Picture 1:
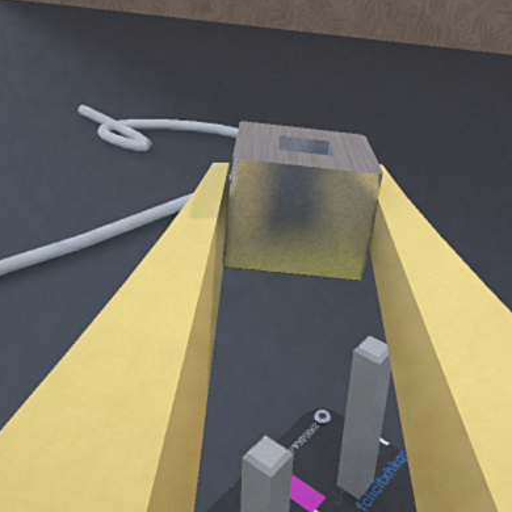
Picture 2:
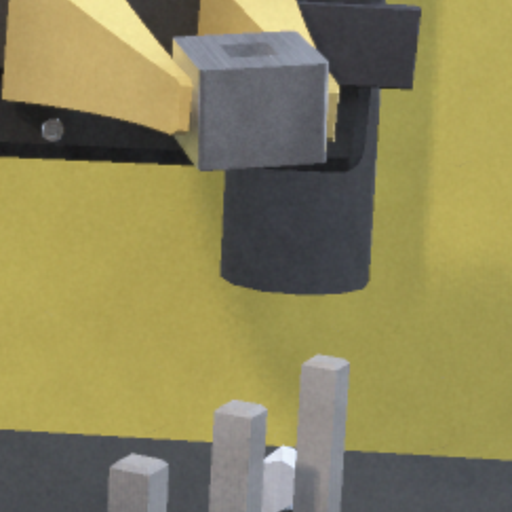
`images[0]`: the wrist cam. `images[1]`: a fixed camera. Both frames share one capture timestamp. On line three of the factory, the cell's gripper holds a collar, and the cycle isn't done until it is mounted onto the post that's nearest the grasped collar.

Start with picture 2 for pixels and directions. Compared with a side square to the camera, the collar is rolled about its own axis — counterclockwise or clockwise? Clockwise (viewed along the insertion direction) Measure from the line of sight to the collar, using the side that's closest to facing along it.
Counterclockwise
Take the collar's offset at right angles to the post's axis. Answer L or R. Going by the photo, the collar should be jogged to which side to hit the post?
R
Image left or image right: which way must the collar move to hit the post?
Image right
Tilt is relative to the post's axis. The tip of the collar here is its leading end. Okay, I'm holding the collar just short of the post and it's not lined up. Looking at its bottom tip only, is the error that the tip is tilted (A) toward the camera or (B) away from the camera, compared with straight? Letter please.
B
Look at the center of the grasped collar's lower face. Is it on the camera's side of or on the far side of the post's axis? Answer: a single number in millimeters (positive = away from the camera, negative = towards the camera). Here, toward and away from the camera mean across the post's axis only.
-3
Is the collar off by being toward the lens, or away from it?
Toward the lens, 3 mm.
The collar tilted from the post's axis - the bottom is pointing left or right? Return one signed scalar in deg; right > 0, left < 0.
2
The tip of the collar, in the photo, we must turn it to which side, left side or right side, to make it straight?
left
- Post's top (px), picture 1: (268, 452)
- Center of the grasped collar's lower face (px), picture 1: (292, 245)
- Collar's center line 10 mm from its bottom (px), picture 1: (299, 188)
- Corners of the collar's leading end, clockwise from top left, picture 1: (230, 213), (349, 226), (365, 282), (221, 267)
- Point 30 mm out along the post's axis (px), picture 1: (274, 330)
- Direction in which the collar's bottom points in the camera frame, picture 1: [-0.12, 0.94, 0.32]
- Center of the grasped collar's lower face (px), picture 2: (247, 148)
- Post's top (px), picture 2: (241, 405)
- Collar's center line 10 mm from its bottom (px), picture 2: (248, 92)
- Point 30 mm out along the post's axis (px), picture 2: (250, 238)
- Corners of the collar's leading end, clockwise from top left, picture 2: (171, 133), (292, 126), (327, 164), (198, 172)
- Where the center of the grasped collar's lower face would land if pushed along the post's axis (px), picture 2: (232, 409)
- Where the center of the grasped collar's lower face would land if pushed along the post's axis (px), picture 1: (279, 442)
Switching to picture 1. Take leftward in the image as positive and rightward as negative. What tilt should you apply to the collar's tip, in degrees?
-4°
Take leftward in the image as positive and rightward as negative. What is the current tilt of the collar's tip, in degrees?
4°
